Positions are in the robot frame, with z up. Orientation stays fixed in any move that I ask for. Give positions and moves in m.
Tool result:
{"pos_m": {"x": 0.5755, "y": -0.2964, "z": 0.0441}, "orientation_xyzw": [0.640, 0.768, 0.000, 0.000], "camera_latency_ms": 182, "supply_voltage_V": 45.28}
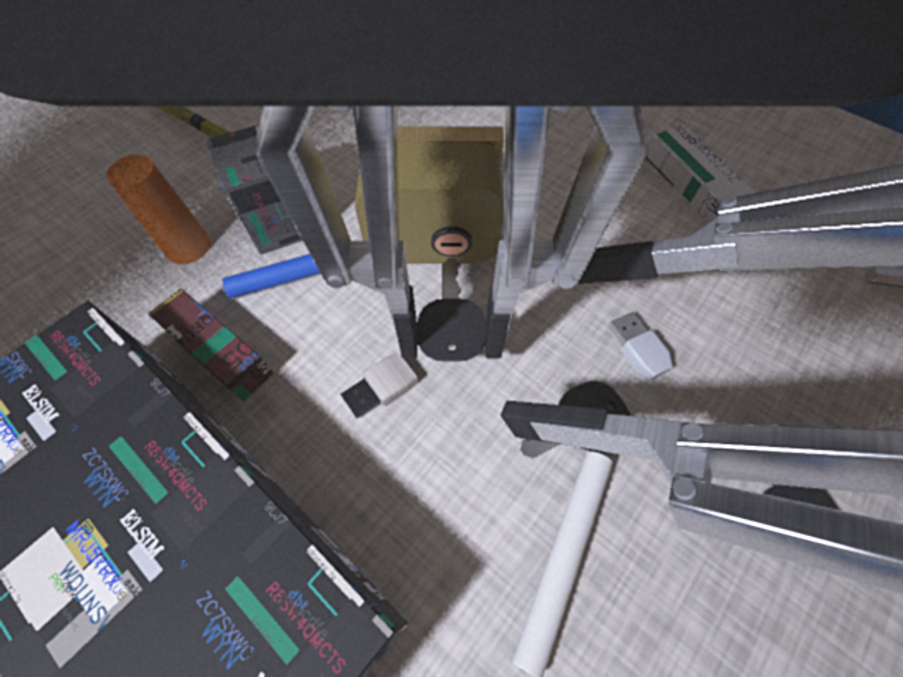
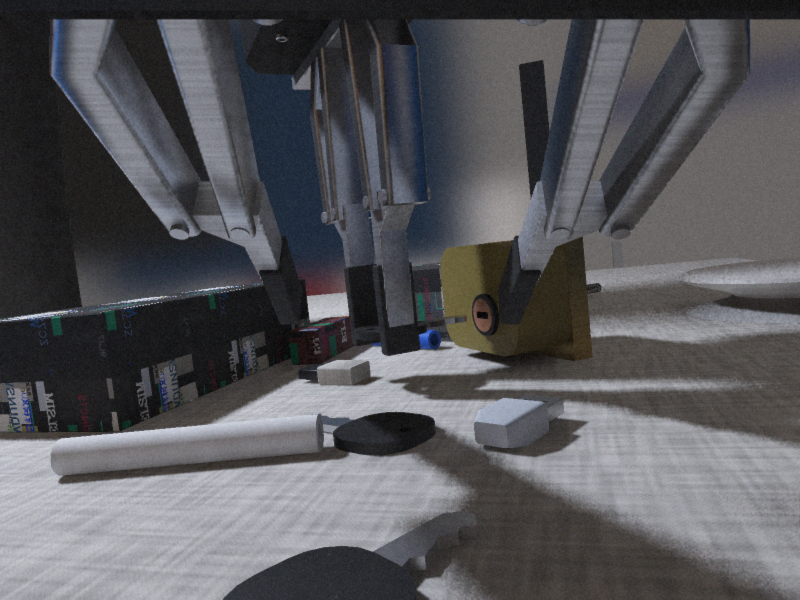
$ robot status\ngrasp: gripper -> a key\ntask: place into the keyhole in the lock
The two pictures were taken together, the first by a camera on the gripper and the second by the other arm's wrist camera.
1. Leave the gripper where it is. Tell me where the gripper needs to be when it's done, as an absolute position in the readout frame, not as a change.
{"x": 0.5755, "y": -0.2964, "z": 0.0441}
